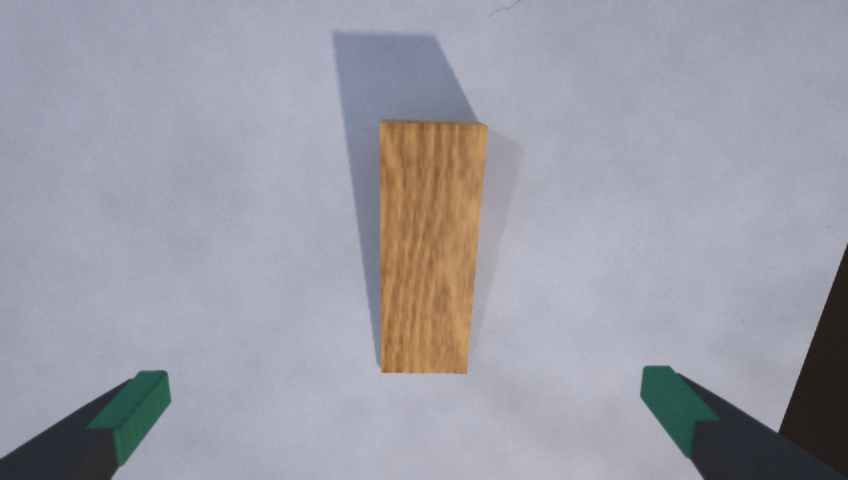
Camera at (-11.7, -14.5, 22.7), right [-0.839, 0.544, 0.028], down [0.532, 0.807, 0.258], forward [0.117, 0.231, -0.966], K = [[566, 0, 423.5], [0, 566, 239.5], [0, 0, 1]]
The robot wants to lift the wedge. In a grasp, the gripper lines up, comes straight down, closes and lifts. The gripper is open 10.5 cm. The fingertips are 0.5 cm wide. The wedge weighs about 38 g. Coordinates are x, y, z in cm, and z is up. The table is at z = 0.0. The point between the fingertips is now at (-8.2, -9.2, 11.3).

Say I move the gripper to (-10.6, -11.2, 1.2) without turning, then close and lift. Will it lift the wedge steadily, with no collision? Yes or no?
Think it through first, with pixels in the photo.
Open fingertips: (292, 179) and (566, 179)
Their height above the table: 1.2 cm
Way in: clear.
The fingers overlap it by 1.2 cm from their tips.
Width at the pads: 3.7 cm
Once gripped, the pads press on it head-on.
Weight: about 38 g
Center of mass: (429, 223), 1.8 cm horizontally from the middle of where it's gripped
The pads can hold that.
Answer: Yes
